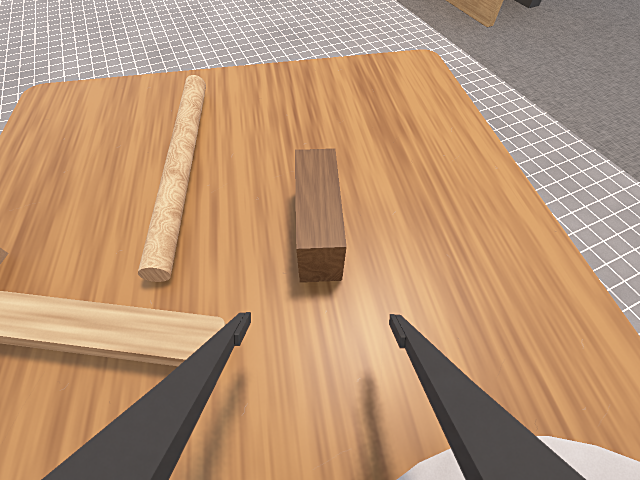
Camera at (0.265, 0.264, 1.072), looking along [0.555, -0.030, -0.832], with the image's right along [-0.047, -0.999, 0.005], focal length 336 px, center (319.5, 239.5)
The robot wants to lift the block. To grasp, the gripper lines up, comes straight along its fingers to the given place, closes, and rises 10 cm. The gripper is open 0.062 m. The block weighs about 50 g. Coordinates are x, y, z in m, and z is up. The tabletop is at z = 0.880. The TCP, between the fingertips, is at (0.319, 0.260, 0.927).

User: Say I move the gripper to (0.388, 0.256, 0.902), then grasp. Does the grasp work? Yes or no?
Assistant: Yes

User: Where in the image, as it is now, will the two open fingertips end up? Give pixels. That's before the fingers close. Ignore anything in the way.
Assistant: (271, 226) and (370, 227)

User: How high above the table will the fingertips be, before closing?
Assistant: 0.022 m
